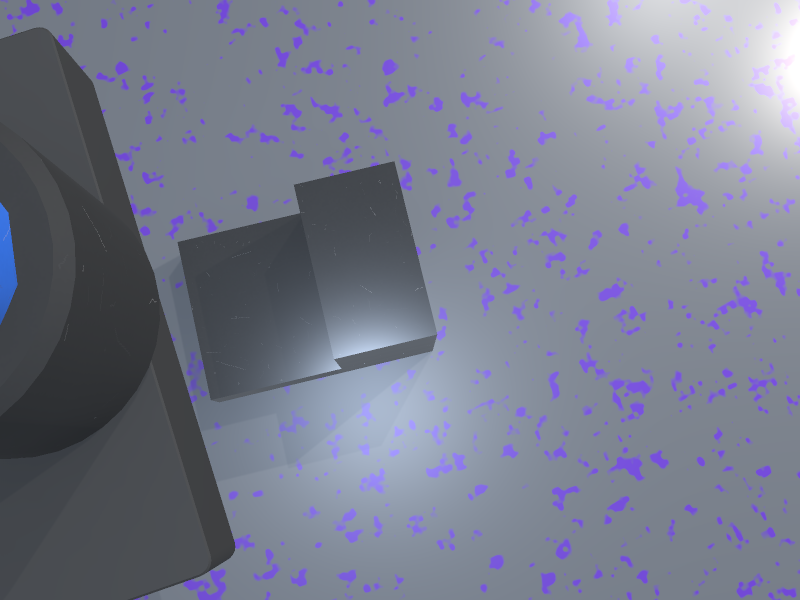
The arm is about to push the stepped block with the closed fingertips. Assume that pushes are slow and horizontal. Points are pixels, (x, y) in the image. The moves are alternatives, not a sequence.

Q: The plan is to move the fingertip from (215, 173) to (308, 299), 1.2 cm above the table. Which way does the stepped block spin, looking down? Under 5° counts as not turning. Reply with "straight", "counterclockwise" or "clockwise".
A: counterclockwise

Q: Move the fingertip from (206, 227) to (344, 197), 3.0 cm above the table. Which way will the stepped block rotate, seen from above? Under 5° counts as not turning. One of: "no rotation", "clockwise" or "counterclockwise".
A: clockwise

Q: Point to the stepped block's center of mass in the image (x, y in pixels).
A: (334, 284)

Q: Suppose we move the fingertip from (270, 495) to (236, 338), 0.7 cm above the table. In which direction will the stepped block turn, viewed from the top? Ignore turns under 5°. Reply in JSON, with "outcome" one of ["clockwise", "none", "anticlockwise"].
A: {"outcome": "clockwise"}

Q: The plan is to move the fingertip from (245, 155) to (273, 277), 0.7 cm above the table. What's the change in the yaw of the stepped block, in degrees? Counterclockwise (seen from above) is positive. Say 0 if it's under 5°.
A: 23

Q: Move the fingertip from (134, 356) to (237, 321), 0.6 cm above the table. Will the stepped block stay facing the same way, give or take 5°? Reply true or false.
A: true
